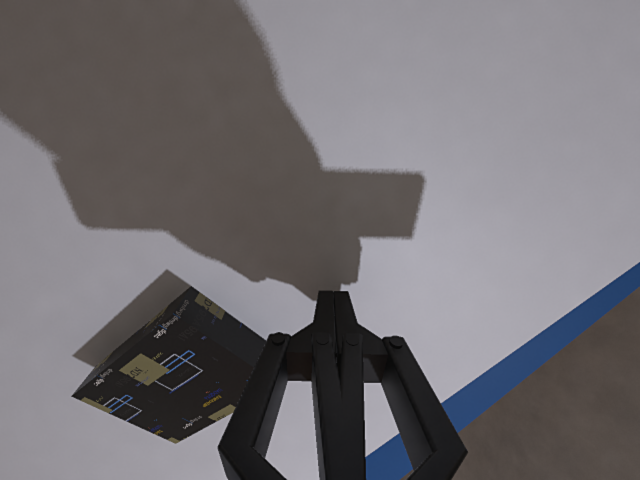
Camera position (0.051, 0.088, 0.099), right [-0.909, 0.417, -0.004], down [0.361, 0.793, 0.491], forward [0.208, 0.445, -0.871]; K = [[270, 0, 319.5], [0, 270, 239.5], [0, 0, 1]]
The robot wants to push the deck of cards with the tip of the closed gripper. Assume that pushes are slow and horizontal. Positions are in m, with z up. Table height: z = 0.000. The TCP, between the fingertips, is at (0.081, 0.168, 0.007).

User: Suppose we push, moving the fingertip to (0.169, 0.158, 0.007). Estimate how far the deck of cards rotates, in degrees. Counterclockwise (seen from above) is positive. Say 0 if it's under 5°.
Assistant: 27

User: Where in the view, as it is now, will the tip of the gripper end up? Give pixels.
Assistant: (163, 343)

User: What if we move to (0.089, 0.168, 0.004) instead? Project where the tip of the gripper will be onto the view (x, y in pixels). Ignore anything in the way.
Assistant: (317, 304)
